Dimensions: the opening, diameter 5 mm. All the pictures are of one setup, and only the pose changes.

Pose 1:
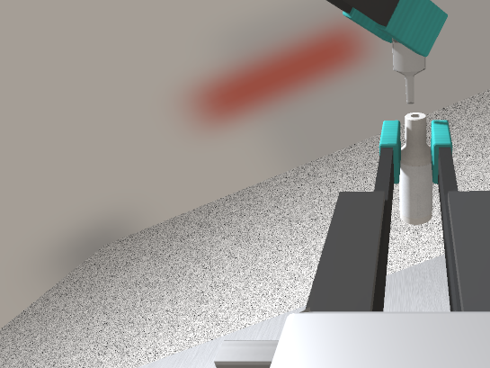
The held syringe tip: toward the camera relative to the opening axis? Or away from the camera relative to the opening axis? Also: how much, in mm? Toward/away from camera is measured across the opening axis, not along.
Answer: 0.6 mm toward
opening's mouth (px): [415, 115]

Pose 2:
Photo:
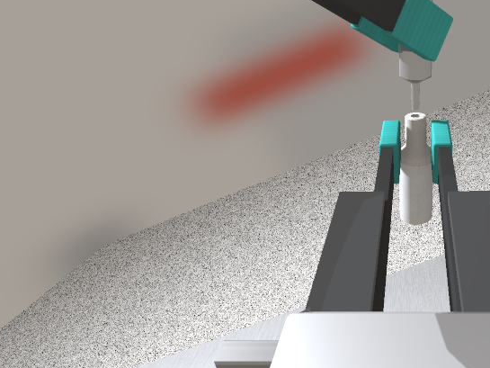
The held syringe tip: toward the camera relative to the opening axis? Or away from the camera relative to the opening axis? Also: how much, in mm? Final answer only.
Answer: 0.2 mm toward
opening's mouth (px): [415, 115]

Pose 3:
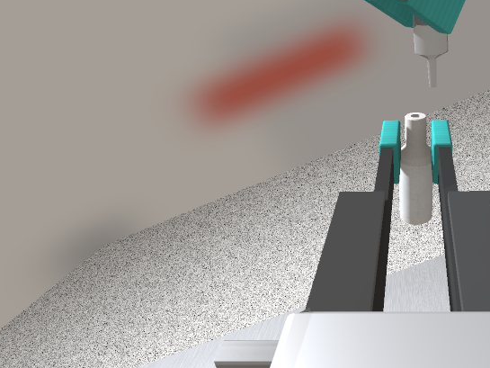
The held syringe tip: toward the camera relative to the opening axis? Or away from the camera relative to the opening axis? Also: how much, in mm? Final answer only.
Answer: 1.3 mm toward
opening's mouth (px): [415, 115]

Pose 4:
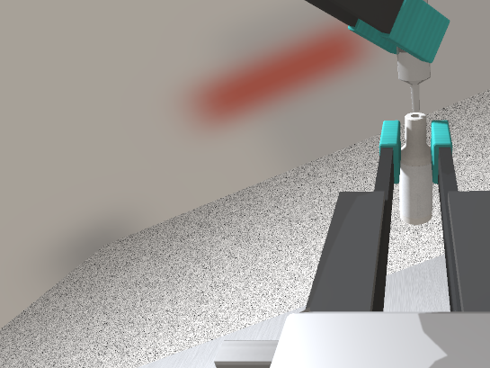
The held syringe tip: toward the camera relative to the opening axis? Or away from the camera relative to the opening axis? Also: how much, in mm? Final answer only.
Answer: 0.2 mm toward
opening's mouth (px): [415, 115]
